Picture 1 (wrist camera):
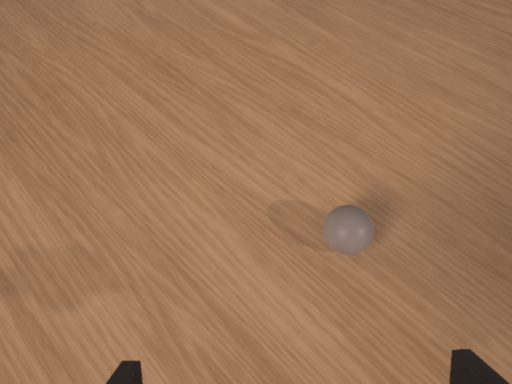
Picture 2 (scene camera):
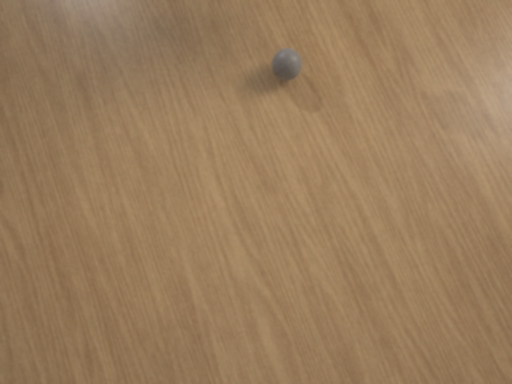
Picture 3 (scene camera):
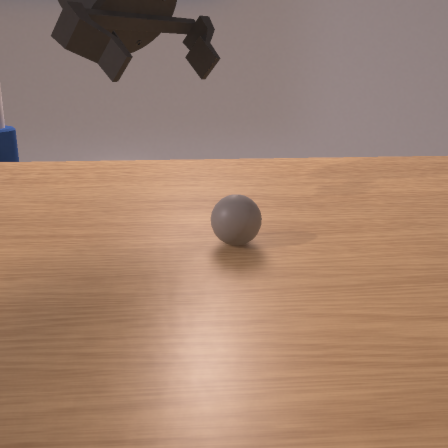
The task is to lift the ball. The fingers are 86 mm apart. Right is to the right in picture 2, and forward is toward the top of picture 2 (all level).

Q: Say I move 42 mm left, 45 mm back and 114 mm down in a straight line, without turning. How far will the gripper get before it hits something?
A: About 107 mm
